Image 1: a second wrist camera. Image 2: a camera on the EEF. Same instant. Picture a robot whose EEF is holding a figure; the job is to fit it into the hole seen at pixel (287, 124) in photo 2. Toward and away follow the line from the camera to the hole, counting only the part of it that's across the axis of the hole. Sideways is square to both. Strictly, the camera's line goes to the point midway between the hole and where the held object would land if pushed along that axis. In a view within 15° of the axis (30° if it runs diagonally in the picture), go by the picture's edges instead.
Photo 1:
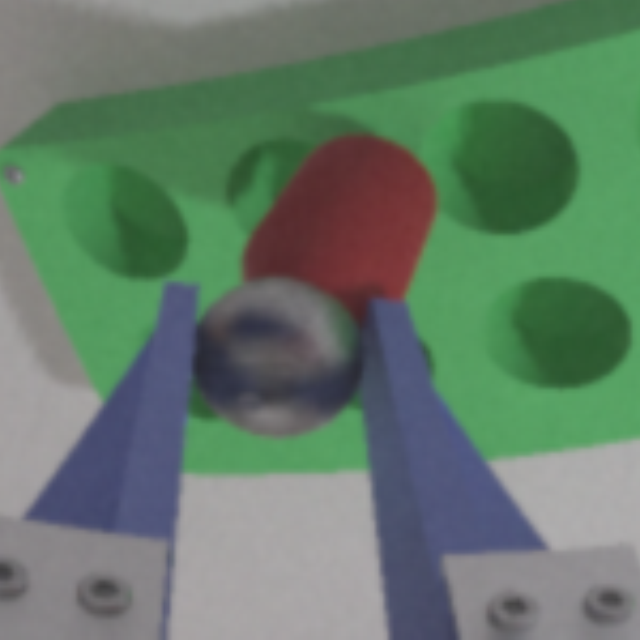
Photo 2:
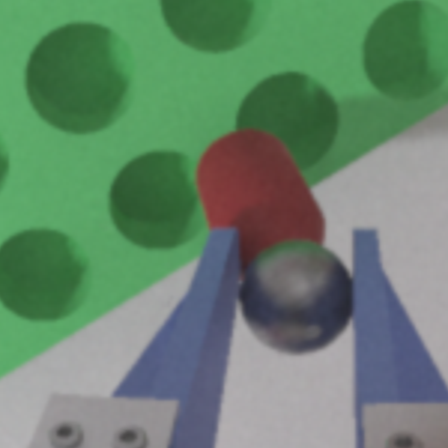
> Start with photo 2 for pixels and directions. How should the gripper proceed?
Swing the figure's back end 6 degrees up in the image, pivoting on its leading end. Move the figure 12.5 mm right and 9.0 mm up in the image. Then push it straight in.
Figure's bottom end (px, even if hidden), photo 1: (366, 197)
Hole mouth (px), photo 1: (298, 204)
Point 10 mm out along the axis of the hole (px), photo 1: (279, 232)
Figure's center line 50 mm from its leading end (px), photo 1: (278, 355)
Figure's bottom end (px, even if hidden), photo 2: (244, 173)
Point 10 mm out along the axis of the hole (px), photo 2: (299, 136)
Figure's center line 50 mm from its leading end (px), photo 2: (296, 295)
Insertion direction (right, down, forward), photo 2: [-0.32, -0.33, 0.89]
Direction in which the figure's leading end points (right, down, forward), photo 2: [-0.29, -0.43, 0.85]
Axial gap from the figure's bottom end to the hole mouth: 6.2 mm
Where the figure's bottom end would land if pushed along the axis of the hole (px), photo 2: (239, 164)
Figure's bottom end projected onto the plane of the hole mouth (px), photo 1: (375, 179)

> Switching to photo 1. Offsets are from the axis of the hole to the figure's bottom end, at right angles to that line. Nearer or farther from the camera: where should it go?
farther

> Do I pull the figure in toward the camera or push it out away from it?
Push it out away from the camera, 12.3 mm.
